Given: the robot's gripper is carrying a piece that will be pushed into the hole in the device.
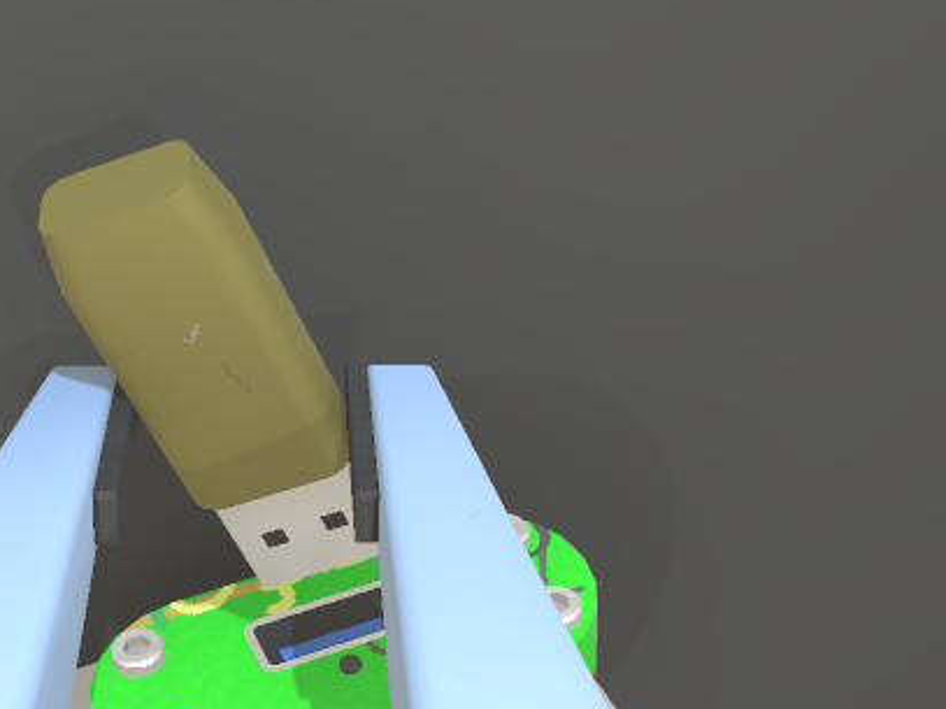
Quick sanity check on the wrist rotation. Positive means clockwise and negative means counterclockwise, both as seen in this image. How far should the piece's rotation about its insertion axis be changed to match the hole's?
-20°
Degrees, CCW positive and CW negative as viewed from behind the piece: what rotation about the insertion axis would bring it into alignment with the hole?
20°
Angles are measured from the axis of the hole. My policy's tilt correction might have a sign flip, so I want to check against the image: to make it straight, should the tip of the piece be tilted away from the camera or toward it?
The tip should be tilted toward the camera.
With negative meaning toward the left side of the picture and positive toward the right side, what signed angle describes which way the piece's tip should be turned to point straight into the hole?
-18°
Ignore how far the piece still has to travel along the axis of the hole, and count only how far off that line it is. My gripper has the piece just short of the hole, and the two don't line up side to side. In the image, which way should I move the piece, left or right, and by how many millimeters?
Left, 0.7 mm
